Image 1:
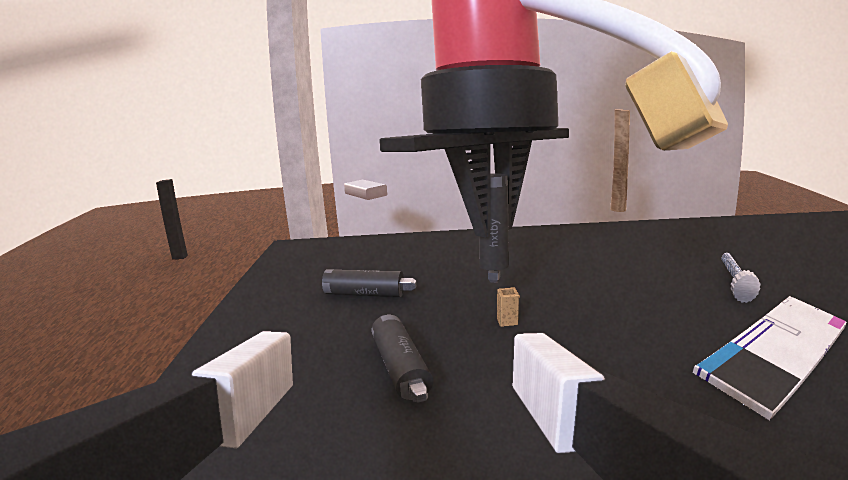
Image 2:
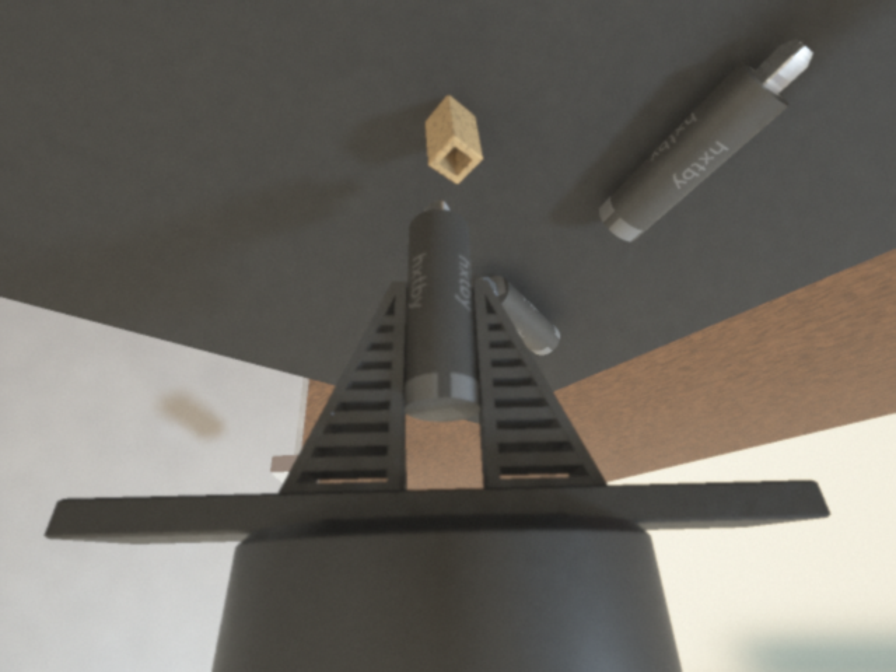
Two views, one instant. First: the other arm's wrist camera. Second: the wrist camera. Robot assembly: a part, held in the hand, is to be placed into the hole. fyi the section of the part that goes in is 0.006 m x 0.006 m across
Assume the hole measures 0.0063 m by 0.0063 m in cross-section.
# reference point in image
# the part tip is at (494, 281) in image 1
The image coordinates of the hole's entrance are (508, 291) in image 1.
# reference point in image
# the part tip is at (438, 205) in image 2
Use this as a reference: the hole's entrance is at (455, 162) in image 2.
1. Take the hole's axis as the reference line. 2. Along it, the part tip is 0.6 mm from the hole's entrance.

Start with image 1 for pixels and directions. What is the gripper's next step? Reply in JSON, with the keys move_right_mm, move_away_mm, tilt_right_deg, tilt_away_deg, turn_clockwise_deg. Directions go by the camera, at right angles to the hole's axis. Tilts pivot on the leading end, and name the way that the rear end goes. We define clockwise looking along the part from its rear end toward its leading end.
{"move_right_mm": 7.6, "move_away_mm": -11.4, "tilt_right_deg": 1, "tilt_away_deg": -4, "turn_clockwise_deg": -23}
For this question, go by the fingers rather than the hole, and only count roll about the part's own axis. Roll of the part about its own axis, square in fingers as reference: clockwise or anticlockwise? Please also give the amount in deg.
Anticlockwise, 26°
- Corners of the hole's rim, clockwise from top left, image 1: (501, 289), (512, 288), (515, 293), (503, 295)
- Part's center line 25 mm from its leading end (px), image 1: (493, 237)
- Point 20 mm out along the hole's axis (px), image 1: (508, 256)
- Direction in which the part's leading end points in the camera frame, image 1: [0.06, 0.96, 0.26]
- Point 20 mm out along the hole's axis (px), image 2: (463, 219)
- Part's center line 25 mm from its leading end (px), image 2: (439, 280)
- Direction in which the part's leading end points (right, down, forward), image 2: [-0.03, -0.88, 0.47]
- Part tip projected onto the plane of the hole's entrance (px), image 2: (438, 204)
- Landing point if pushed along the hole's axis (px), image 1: (494, 282)
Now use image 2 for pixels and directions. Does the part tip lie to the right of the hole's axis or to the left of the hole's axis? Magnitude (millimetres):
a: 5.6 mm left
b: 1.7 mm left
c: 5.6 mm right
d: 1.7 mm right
a
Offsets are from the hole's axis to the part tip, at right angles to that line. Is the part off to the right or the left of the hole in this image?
The left
